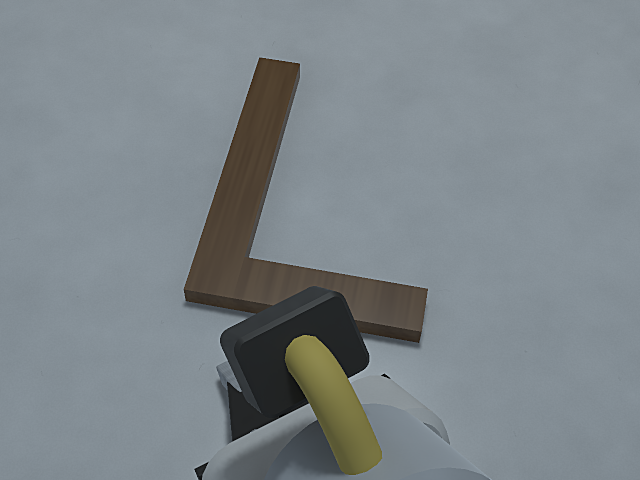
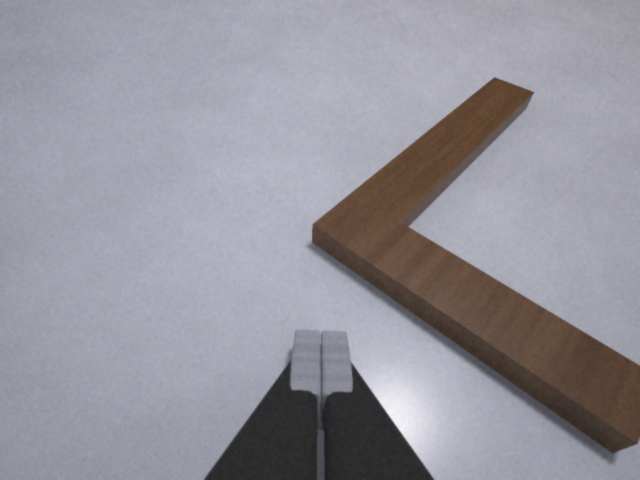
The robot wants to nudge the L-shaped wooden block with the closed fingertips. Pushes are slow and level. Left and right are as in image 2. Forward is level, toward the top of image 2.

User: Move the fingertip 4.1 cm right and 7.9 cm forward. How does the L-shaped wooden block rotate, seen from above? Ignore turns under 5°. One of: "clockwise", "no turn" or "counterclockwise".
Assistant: clockwise
